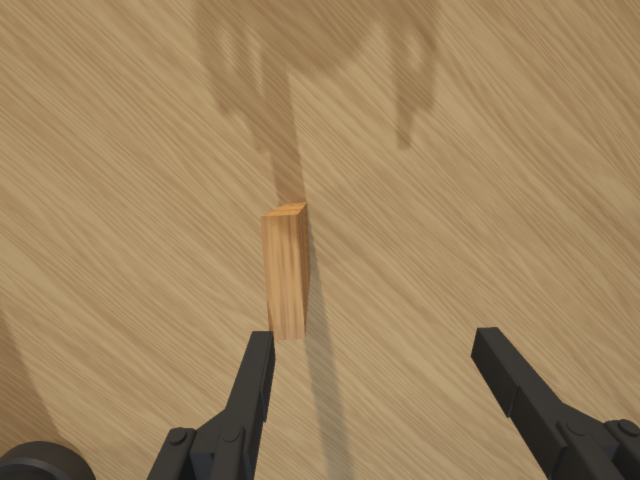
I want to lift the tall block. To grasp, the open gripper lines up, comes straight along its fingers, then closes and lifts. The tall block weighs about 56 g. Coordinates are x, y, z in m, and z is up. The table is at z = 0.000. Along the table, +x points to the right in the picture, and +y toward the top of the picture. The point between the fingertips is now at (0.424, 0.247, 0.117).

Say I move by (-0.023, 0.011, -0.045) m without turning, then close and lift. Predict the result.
It's held firmly, and lifts cleanly.

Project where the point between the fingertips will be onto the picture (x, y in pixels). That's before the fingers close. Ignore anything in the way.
(320, 286)

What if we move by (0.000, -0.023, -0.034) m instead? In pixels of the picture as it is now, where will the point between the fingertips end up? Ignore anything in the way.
(362, 353)

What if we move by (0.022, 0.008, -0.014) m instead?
(416, 312)

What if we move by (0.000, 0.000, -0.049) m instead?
(359, 304)

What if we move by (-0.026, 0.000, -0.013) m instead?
(313, 330)

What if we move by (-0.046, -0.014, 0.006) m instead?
(264, 383)

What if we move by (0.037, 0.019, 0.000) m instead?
(463, 300)

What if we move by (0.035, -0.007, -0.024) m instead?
(435, 333)
